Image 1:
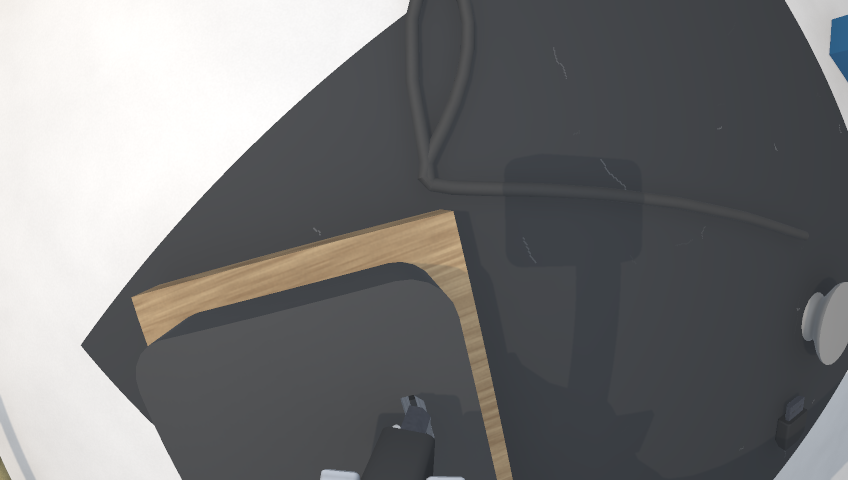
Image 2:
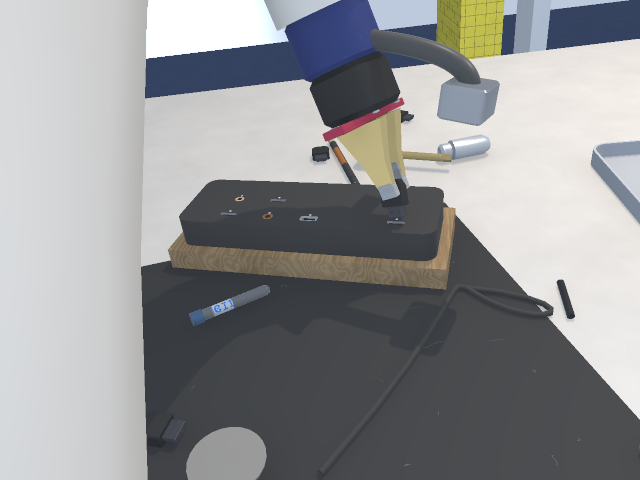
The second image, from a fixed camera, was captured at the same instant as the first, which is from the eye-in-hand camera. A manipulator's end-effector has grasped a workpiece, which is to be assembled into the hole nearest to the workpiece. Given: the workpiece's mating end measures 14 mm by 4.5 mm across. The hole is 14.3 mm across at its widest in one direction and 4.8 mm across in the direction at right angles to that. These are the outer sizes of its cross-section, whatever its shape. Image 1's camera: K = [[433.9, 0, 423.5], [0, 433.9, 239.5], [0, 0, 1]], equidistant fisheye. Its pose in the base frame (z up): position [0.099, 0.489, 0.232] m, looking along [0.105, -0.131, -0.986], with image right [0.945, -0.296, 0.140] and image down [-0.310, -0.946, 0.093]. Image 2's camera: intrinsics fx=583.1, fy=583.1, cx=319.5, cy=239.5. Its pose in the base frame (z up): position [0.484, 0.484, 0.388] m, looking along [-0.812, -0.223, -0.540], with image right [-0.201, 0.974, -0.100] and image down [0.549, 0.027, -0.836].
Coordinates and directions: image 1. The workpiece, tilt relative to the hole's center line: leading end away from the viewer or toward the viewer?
Toward

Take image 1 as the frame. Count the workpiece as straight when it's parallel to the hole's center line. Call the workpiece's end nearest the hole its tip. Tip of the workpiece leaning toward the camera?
Yes

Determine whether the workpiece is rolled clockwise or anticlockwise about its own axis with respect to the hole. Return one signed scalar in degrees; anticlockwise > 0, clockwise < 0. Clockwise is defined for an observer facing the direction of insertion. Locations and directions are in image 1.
-16

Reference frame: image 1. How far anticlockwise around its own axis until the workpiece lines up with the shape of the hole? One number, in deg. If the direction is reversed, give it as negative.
16

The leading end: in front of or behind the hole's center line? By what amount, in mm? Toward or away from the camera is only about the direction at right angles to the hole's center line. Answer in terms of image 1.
In front, 1 mm

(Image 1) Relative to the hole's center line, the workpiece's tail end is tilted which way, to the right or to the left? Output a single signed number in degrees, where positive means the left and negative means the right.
24

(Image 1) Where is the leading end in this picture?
(419, 429)

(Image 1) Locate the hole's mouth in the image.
(418, 422)

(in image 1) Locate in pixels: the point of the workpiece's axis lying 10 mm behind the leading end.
(407, 464)

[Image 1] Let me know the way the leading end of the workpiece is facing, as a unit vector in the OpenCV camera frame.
[0.23, -0.36, 0.90]

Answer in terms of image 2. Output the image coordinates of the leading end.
(397, 217)

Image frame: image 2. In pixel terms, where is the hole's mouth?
(395, 223)

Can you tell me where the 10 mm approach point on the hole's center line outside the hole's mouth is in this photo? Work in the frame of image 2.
(395, 212)

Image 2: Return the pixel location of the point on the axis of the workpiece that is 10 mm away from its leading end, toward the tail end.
(395, 204)

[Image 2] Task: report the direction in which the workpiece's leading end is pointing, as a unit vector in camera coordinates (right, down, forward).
[0.16, 0.98, 0.11]

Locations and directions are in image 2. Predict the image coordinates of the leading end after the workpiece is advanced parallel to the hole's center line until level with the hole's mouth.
(397, 222)

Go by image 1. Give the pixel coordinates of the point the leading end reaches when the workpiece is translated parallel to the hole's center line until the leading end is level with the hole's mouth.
(416, 418)

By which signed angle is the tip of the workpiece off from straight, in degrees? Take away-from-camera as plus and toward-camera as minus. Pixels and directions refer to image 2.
-26°

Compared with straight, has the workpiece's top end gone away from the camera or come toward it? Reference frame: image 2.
Away
